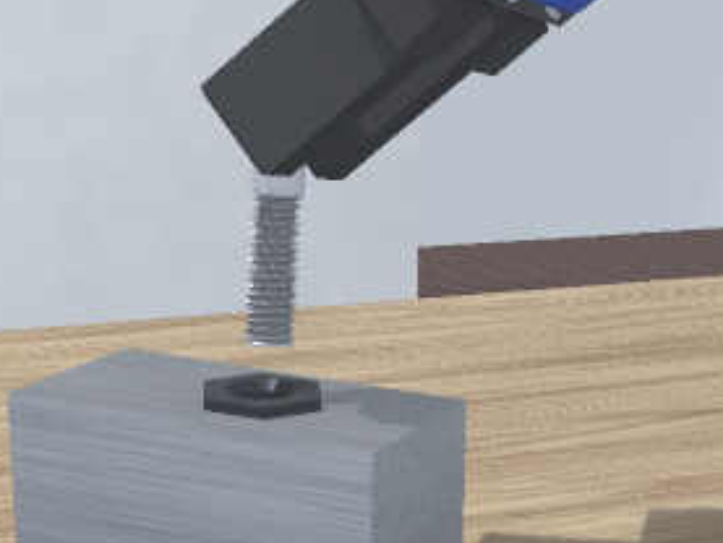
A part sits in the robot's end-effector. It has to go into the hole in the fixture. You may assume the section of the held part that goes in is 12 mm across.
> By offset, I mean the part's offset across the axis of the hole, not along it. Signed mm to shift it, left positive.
1.5 mm
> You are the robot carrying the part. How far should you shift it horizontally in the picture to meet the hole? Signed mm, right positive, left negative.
-1.5 mm
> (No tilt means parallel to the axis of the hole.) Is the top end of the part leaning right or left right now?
Right
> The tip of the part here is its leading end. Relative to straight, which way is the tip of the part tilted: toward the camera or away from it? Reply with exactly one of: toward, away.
toward
